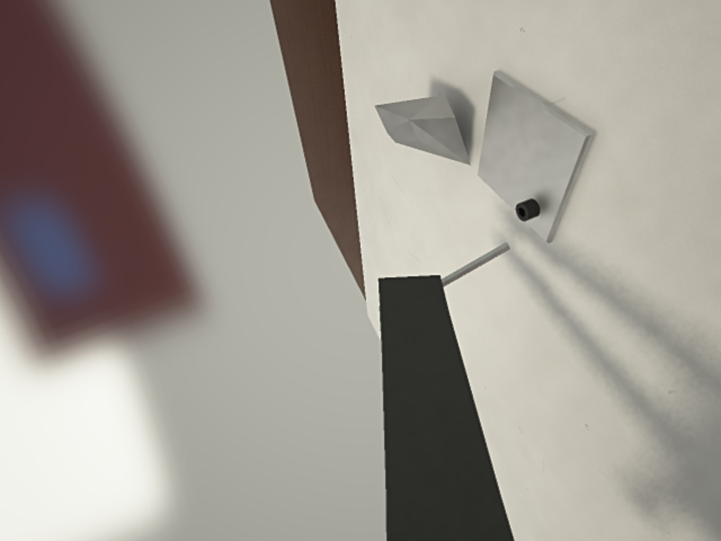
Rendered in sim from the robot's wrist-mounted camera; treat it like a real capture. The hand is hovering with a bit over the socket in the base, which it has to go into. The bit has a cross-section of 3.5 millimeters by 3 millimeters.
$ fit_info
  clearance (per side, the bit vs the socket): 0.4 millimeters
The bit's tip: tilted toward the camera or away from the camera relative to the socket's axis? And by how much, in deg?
toward, 14°

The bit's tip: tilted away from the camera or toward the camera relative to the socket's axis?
toward

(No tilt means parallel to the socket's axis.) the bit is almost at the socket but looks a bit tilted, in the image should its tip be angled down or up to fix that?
its tip should be angled down.

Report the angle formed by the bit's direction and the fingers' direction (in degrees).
72°

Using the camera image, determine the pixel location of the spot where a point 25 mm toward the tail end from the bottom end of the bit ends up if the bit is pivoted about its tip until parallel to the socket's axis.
(450, 269)

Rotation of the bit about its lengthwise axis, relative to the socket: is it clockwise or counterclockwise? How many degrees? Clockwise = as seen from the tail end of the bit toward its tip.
Can't tell exactly from this view: probably between 8° clockwise and 39° counterclockwise. A closer look or another angle would help.

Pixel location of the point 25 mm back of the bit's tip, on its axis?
(450, 278)

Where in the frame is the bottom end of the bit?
(508, 245)

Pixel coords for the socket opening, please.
(521, 212)

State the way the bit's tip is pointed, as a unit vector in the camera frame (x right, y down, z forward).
[0.86, -0.50, -0.06]

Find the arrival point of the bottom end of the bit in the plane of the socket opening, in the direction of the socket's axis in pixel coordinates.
(524, 238)

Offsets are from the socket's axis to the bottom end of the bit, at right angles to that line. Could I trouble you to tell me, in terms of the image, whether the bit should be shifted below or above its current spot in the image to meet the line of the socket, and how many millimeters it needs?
Above, 9.7 mm

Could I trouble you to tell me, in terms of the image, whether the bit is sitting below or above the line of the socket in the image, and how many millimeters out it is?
Below, 9.7 mm

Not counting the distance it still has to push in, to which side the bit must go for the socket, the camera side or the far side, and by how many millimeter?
To the camera side, 5.2 mm.

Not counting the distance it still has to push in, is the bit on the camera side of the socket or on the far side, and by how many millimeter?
On the far side, 5.2 mm.

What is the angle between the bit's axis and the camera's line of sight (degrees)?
75°
